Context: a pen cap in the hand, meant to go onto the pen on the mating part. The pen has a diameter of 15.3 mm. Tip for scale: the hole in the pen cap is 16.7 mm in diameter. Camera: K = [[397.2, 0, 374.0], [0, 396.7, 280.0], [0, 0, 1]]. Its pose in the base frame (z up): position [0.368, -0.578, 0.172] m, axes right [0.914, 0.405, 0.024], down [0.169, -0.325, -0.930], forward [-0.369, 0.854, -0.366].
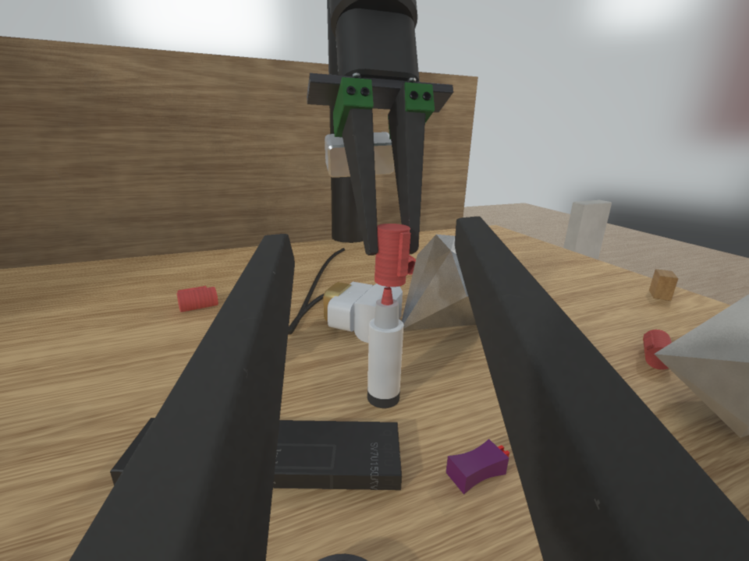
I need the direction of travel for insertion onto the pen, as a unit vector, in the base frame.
[0.00, 0.00, -1.00]
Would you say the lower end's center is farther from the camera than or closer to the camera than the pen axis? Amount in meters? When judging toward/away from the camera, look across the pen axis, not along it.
0.005 m farther
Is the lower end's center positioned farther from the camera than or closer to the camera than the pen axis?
Farther
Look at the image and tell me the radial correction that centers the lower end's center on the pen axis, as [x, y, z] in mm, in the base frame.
[0.8, -5.4, 0.0]
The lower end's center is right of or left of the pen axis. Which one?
Right
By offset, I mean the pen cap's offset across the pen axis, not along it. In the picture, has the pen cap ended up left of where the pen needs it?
No
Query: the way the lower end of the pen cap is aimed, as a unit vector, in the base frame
[-0.01, -0.03, -1.00]
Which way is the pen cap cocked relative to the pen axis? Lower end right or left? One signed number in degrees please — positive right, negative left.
-1
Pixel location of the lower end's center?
(389,281)
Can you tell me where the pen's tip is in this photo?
(387,288)
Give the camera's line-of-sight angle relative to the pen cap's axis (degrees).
70
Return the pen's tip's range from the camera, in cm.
23.9 cm
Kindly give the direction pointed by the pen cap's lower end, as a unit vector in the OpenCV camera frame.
[-0.05, 0.94, 0.35]
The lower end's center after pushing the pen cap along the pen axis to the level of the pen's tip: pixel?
(389,285)
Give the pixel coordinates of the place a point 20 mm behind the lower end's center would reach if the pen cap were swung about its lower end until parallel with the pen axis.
(391,250)
